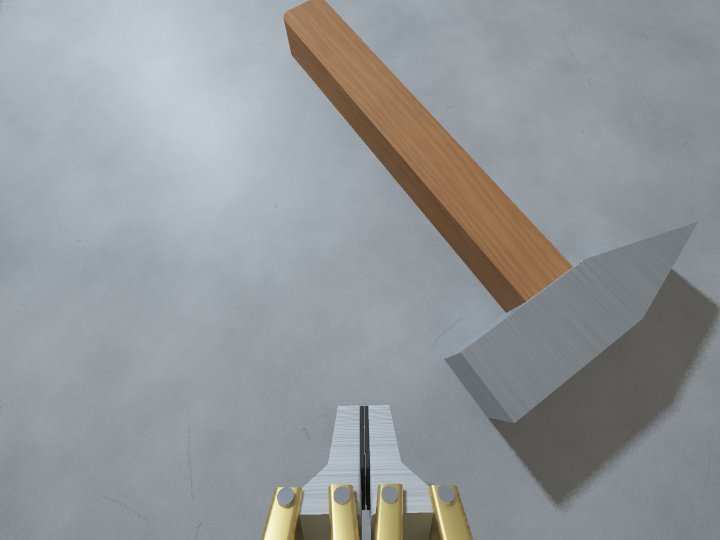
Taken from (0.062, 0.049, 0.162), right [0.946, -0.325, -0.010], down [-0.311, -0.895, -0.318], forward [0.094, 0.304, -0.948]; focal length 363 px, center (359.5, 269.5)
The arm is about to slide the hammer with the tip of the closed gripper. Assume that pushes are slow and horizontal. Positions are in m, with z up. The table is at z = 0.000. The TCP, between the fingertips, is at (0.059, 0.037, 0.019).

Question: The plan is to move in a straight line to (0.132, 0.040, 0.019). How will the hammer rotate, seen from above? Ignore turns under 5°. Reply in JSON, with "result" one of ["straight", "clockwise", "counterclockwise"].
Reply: {"result": "counterclockwise"}

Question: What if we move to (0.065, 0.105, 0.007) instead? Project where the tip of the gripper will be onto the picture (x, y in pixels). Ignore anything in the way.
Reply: (327, 266)

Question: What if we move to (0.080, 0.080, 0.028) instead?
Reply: (380, 293)
